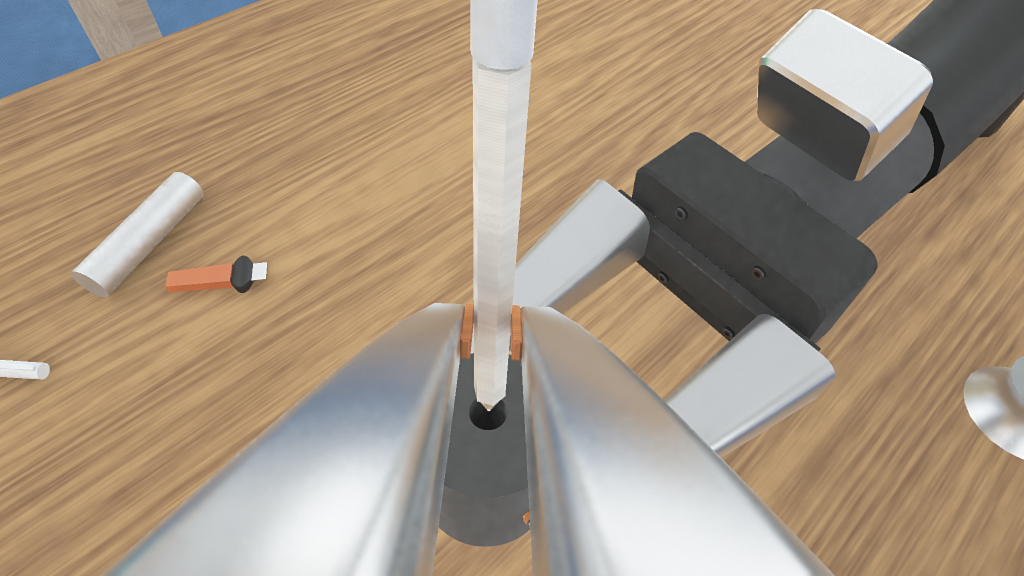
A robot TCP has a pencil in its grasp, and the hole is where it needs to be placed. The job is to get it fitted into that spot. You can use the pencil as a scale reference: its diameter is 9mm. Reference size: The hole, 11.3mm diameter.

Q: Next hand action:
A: It's lined up and straight, so guide it straight in.
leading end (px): (488,409)
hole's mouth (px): (488,412)
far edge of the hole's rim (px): (488,394)
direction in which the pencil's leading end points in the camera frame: [-0.05, 0.61, 0.79]
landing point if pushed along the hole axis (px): (488,412)
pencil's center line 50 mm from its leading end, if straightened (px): (492,308)
